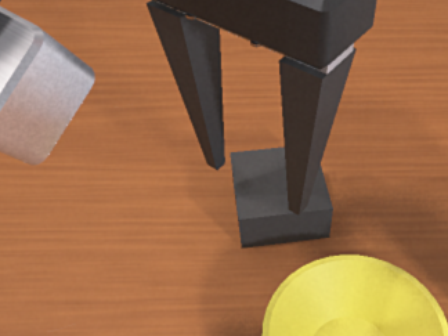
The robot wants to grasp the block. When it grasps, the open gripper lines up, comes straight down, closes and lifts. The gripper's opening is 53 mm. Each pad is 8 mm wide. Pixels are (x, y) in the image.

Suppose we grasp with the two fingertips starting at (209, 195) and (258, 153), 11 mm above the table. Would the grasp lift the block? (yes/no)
no
